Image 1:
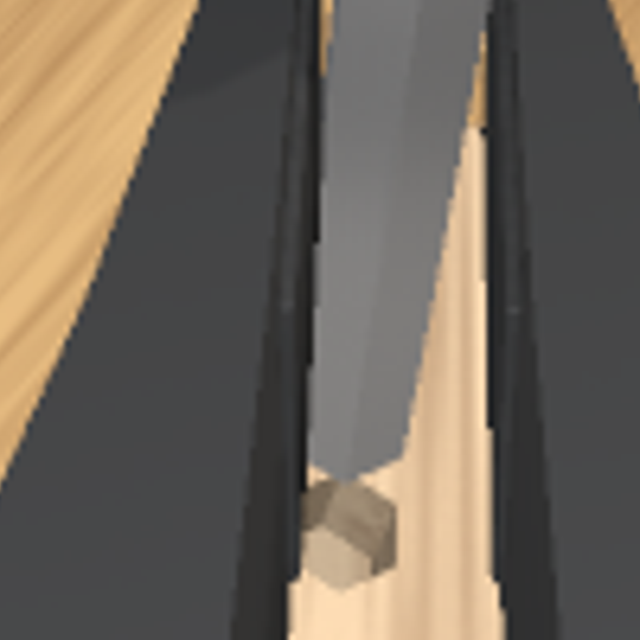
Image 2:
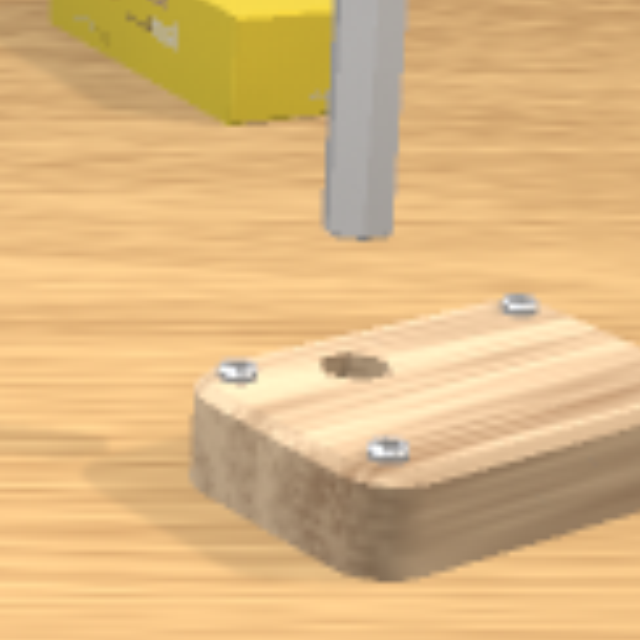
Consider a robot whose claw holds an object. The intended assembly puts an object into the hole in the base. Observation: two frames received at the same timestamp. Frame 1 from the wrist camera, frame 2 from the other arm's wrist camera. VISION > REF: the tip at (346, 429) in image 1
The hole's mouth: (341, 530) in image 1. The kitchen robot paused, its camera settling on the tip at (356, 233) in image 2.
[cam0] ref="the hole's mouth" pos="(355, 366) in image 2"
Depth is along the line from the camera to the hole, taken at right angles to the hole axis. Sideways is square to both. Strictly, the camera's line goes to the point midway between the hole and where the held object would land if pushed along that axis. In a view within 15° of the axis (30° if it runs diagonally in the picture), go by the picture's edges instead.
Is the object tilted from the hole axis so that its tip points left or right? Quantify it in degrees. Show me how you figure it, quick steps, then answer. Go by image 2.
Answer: Tip at (356, 233)
20 mm back along its center line: (367, 52)
If it were straight, that would be at (370, 57)
The difference has a component of 3.5 px left
At about 9.12 px/mm, that's 3.5 / 9.12 = 0.4 mm
Its top leans asin(0.4 / 20) = 1° that way, so its tip points right
Answer: 1 degree right
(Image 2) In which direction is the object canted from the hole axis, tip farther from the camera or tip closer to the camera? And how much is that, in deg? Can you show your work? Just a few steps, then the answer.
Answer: If it were straight, the object would be seen about 72° from end-on
It's seen about 78° from end-on
Its top leans 78 - 72 = 6° farther from the camera, so its tip points closer to the camera
Answer: 6 degrees closer
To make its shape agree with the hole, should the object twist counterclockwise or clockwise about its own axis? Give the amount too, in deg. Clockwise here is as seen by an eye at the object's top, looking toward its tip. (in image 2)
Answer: 0 degrees
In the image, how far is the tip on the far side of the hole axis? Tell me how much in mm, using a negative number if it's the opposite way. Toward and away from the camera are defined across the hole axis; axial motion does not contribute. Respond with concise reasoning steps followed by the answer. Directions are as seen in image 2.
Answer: Image 2: tip at (356, 233), hole at (355, 366)
Image 1: tip at (346, 429), hole at (341, 530)
Let g be the gap along the axis, d the offset away from image 2's camera, and s the offset to the right in image 2
s ≈ -1.1 mm
In image 2 it looks 14.8 mm out along the axis: 0.93 g + 0.36 d = 14.8
In image 1 it looks -2.3 mm across the axis (right is positive): -0.93 d + 0.36 s = -2.3
Solving: g = 15.1 mm, d = 2.0 mm
Answer: 2.0
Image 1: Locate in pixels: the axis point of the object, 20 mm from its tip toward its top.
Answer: (370, 262)
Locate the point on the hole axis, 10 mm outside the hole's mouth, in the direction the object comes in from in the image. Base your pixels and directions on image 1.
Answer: (366, 472)
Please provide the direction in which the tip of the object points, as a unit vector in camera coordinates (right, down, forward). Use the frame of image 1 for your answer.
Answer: [-0.09, 0.57, 0.82]
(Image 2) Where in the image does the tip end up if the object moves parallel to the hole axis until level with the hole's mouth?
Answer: (347, 359)
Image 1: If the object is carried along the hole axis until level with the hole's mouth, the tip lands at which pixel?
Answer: (309, 520)
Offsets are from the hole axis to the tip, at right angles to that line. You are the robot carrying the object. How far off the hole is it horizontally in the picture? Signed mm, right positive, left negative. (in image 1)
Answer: -2.3 mm
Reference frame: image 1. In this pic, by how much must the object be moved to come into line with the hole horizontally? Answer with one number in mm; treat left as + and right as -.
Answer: -2.3 mm
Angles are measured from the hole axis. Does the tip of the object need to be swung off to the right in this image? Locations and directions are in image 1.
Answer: No.
